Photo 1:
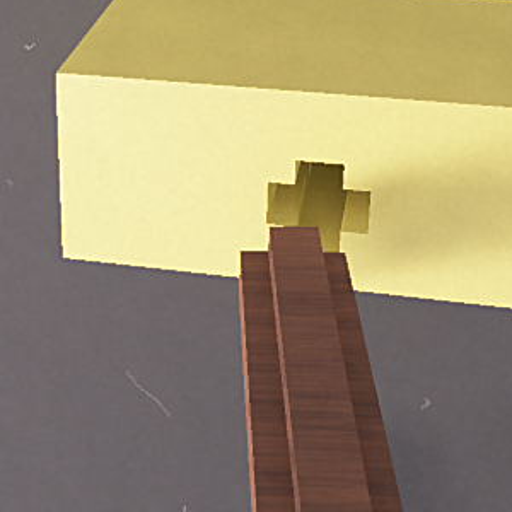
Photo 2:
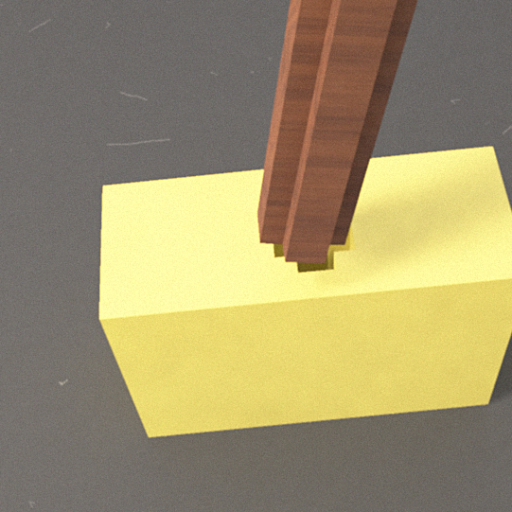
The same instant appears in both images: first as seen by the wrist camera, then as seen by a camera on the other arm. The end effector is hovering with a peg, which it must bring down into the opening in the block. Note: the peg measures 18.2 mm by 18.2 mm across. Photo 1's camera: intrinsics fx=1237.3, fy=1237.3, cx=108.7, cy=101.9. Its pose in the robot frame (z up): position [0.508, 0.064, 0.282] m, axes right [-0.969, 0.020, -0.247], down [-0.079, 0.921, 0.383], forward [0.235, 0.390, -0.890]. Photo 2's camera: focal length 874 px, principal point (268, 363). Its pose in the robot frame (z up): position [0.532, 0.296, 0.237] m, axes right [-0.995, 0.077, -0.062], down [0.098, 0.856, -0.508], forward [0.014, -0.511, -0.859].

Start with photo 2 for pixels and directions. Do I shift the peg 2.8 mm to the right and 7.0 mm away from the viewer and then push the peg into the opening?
Not yet. Tilt the peg's rear end 10° to the left, pivoting on its leading end. Then make that move, and push it straight in.
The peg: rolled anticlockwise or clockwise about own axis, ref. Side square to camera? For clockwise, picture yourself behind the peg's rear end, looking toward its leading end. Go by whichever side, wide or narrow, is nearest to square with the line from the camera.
Anticlockwise
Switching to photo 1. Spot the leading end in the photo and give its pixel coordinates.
(291, 269)
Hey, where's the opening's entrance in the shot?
(317, 208)
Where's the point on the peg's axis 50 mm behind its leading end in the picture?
(315, 449)
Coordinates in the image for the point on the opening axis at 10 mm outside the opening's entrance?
(312, 234)
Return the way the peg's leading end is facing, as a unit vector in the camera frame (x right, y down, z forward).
[0.07, -0.38, 0.92]
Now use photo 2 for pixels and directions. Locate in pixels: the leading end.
(299, 232)
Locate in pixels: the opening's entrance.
(312, 238)
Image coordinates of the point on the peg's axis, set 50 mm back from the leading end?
(344, 34)
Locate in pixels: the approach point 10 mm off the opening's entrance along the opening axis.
(311, 210)
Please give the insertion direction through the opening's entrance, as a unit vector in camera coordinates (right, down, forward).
[0.06, 0.51, 0.86]
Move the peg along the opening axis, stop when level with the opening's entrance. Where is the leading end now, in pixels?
(301, 264)
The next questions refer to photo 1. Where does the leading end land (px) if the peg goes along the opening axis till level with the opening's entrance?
(298, 239)
